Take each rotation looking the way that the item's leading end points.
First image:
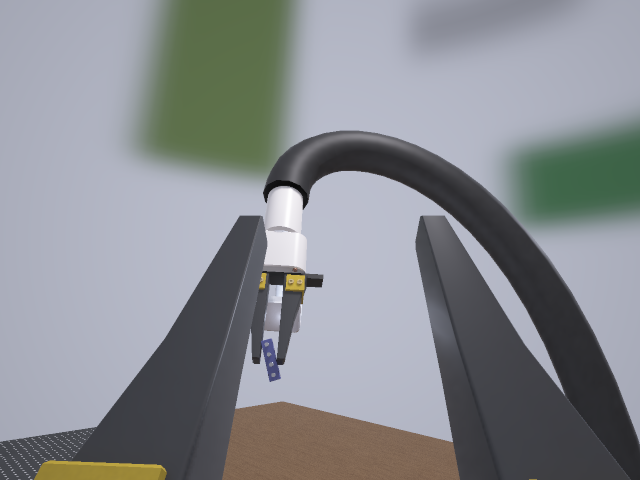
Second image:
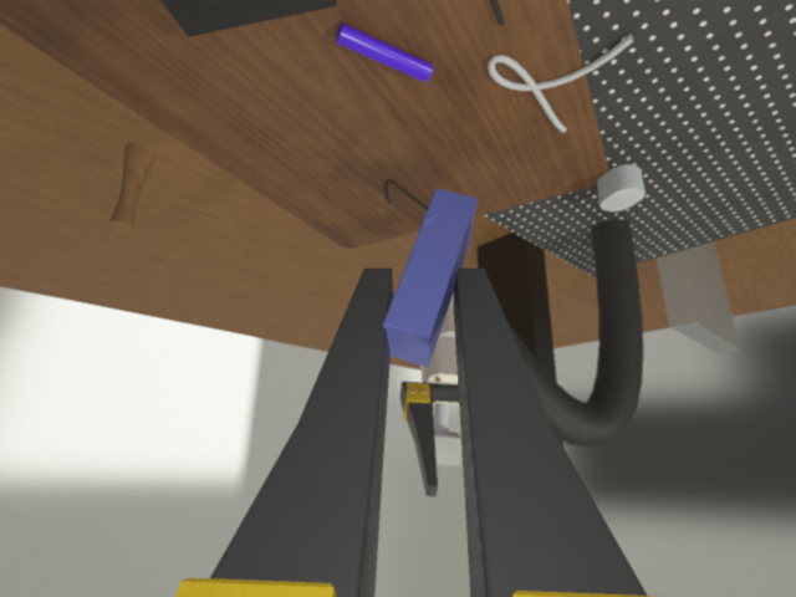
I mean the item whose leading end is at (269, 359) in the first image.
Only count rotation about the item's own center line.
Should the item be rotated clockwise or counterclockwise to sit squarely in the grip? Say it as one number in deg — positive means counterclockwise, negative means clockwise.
+18
